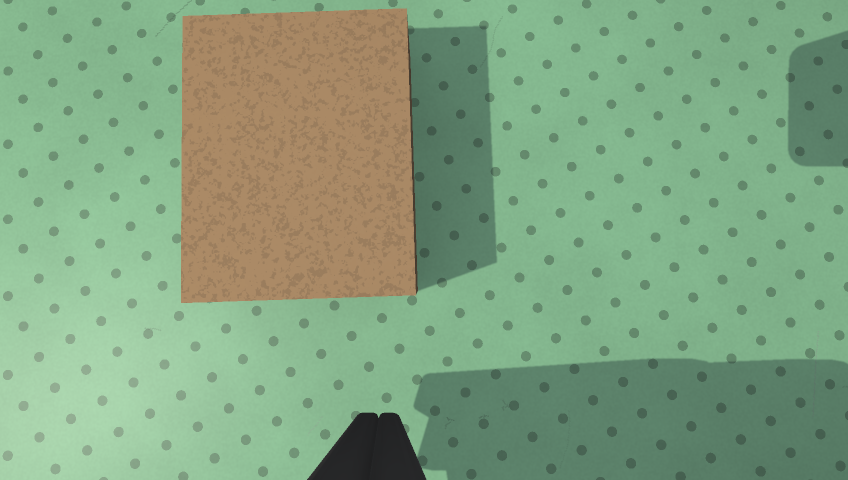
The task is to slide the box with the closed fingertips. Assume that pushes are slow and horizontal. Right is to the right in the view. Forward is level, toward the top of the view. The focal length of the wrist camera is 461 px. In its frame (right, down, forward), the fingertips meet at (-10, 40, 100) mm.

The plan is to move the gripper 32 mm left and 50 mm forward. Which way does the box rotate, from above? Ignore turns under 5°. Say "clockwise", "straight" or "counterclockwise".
clockwise

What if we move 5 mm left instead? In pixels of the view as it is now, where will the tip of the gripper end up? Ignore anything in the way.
(355, 425)

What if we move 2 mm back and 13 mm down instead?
(384, 415)

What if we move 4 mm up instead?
(378, 431)

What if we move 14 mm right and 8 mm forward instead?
(444, 386)
